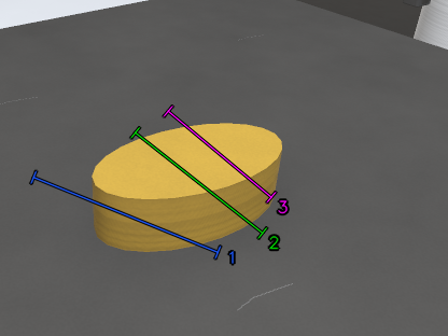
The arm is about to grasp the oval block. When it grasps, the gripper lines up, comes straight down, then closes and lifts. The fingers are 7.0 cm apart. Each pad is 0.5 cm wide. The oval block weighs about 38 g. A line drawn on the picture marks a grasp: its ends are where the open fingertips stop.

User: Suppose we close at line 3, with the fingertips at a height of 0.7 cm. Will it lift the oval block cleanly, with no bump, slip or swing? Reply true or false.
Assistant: false
